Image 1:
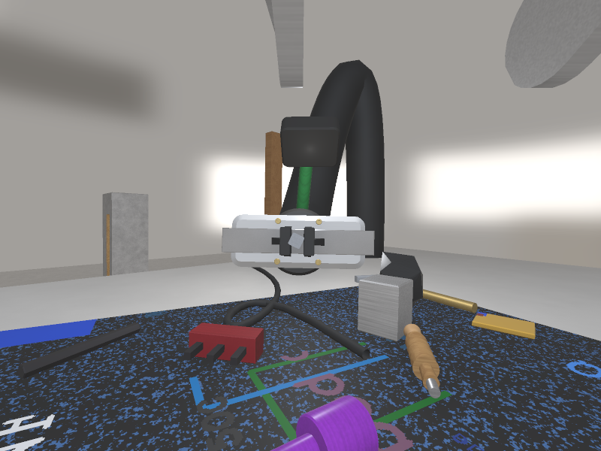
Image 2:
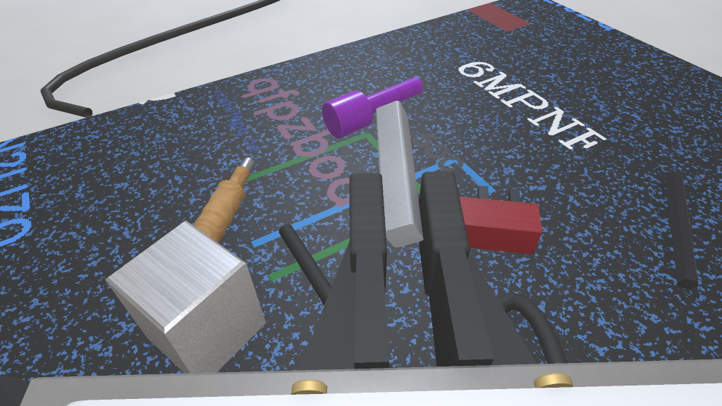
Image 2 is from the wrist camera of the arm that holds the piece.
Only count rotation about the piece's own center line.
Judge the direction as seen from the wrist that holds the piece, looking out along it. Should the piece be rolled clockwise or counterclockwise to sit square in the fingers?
clockwise

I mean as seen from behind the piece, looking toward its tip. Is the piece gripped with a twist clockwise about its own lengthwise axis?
no

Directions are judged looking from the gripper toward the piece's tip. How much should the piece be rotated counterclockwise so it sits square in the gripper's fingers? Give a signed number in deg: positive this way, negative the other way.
-24
